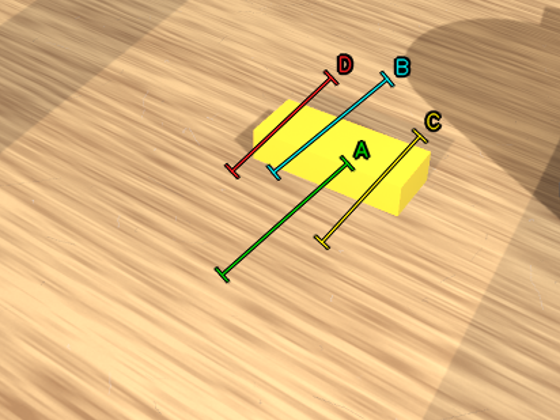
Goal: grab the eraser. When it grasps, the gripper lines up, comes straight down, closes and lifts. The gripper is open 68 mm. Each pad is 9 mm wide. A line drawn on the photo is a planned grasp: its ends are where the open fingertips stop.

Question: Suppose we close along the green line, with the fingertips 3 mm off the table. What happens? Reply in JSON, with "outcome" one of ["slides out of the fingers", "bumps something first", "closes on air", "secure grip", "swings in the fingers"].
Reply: {"outcome": "bumps something first"}
